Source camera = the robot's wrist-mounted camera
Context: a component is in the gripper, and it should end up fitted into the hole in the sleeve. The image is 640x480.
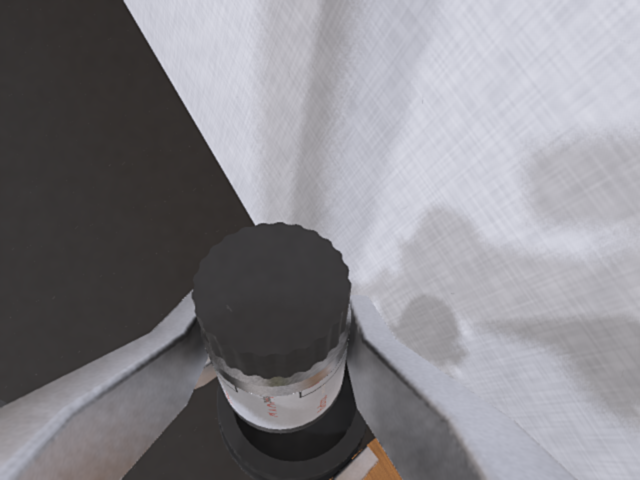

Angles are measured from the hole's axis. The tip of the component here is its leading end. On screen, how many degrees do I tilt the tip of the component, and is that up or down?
5.3°, up
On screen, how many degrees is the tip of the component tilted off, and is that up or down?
5.3°, down
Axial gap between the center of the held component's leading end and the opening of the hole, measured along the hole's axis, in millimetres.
Hard to tell when looking along the axis: probably 0 to 17 mm. A look from the side would help.
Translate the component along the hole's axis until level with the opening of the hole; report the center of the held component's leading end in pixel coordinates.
[283, 384]
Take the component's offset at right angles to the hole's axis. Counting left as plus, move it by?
-4.0 mm
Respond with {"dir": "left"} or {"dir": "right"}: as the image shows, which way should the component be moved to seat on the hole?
{"dir": "right"}
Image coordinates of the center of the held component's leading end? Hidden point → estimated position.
[283, 372]
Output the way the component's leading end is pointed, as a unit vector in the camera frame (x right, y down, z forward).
[-0.01, 0.63, 0.78]
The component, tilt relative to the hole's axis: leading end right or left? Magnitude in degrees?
Right, 3.1°
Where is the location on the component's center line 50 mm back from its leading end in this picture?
[272, 288]
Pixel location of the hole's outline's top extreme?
[297, 332]
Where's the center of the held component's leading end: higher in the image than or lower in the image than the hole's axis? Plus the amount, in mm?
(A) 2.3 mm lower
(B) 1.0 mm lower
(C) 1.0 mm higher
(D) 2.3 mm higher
D
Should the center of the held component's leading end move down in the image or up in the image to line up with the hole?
Down
